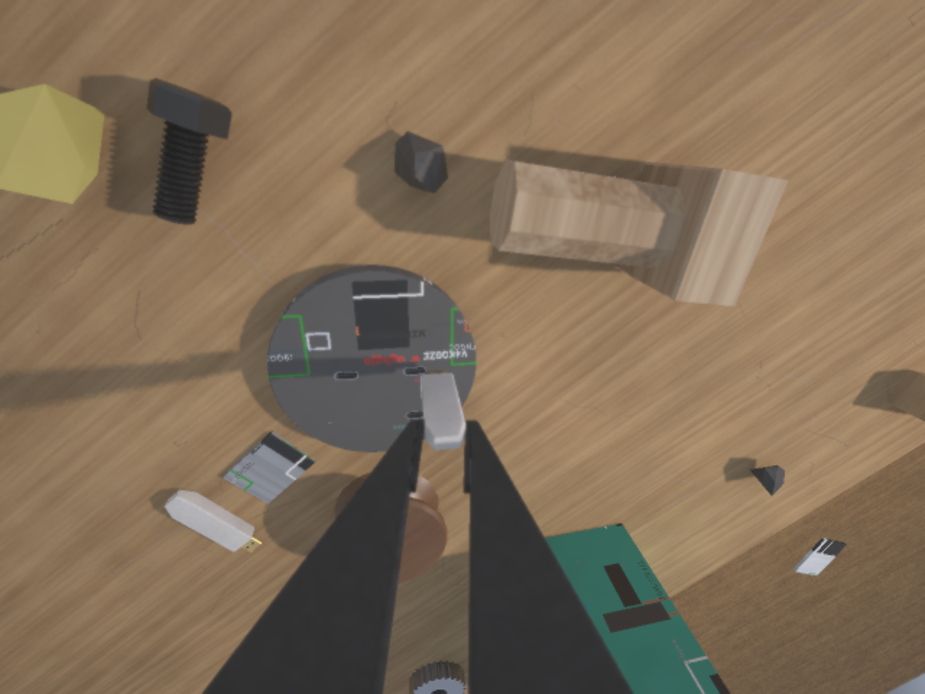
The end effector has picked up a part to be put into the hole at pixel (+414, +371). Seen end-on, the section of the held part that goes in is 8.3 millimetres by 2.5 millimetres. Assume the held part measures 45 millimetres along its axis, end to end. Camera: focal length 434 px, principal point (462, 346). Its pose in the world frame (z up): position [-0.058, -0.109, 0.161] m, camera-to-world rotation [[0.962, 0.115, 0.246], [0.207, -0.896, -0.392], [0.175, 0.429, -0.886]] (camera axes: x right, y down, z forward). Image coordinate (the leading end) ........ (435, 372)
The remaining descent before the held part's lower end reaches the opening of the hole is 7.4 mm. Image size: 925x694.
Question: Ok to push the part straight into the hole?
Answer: No. Move the part 7.8 mm left and 1.4 mm farther from the camera. Then push it straight in.
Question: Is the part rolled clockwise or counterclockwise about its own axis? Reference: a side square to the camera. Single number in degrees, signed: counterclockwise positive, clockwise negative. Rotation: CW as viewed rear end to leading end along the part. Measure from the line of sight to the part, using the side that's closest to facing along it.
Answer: -7
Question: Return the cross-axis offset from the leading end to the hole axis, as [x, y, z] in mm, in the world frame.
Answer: [-6.8, -4.0, 0.0]
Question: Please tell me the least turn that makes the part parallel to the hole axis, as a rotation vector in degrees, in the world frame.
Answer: [1, 2, 0]
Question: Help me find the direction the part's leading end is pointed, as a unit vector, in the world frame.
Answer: [0.04, -0.02, -1.00]
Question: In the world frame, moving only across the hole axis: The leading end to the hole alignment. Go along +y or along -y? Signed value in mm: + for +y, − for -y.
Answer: -4.0
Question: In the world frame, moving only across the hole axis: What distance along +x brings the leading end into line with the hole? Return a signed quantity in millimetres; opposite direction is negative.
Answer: -6.8
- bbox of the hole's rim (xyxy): [404, 367, 425, 374]
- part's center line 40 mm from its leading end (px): (445, 432)
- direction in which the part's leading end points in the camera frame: [-0.14, -0.41, 0.90]
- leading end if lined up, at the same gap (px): (416, 380)
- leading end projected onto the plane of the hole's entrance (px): (433, 364)
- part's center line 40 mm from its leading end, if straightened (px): (450, 434)
